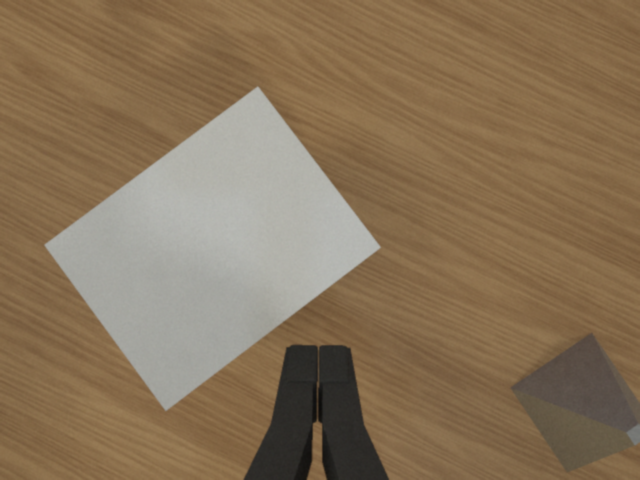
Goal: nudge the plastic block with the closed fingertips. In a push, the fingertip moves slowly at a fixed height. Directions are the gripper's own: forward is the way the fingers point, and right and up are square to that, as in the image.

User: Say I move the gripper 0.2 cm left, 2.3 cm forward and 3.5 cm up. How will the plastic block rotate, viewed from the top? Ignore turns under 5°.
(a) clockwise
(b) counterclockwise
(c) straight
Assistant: b
